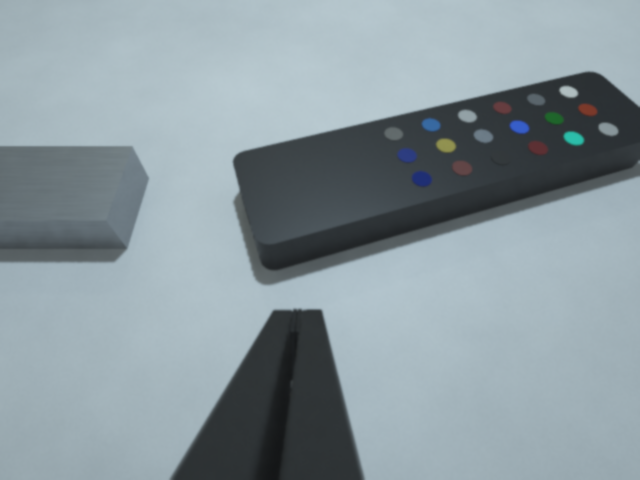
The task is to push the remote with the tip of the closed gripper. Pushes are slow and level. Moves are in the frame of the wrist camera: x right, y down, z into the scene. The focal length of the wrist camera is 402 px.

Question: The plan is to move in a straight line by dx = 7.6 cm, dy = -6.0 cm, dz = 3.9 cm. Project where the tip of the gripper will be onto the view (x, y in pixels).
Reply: (490, 161)

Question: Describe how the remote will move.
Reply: It slides along with almost no turn.
